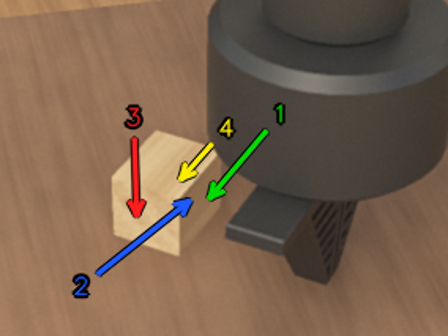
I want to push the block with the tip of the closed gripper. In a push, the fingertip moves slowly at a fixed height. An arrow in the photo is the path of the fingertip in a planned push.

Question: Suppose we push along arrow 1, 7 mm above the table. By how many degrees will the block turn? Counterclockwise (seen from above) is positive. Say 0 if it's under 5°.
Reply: -25
